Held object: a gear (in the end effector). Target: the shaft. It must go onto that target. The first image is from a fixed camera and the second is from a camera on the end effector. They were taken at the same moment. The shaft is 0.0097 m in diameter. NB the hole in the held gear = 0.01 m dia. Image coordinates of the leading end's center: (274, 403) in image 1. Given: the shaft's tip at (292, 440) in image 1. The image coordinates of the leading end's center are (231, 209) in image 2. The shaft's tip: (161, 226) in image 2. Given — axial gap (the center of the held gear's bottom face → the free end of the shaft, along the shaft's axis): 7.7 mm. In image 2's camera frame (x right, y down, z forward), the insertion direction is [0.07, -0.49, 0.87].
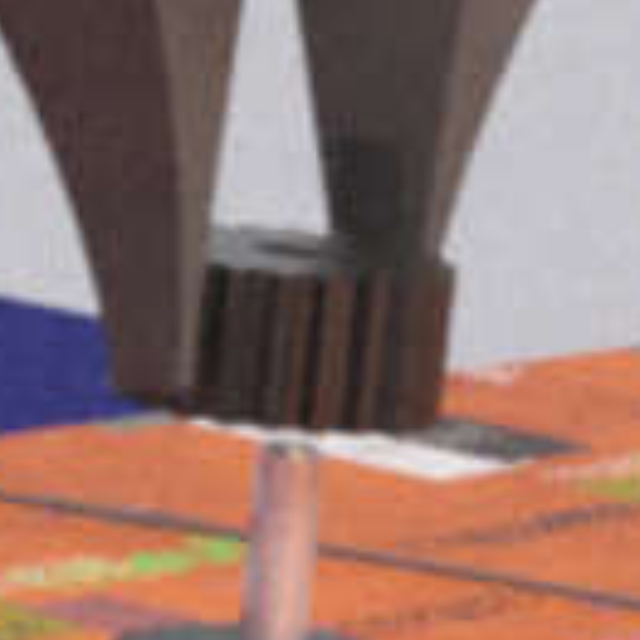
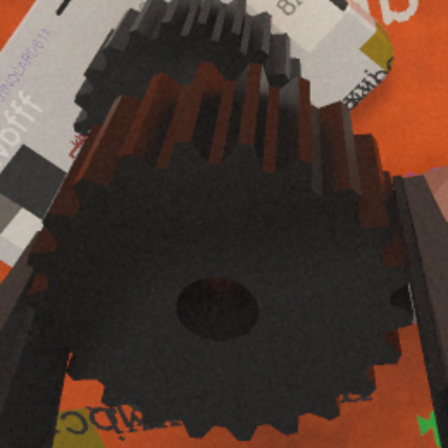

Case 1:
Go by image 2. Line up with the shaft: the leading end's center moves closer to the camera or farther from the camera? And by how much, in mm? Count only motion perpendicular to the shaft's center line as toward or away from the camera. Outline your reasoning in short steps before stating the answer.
Image 2: leading end at (231, 209), shaft at (161, 226)
Image 1: leading end at (274, 403), shaft at (292, 440)
Let g be the gap along the axis, d the offset away from image 2's camera, and s the offset to the right in image 2
s ≈ 9.9 mm
In image 2 it looks -5.0 mm out along the axis: 0.61 g + 0.79 d - 0.05 s = -5.0
In image 1 it looks 4.9 mm out along the axis: 0.98 g + 0.16 d - 0.09 s = 4.9
Solving: g = 7.8 mm, d = -11.7 mm
=> Farther, 11.7 mm
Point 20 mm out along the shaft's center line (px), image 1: (306, 301)
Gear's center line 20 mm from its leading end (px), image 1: (289, 260)
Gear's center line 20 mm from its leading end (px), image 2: (218, 302)
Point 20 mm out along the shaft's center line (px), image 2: (138, 313)
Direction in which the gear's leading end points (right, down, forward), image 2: [0.07, -0.48, 0.87]
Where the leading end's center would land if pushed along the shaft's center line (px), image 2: (235, 180)
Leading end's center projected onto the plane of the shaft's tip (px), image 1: (268, 457)
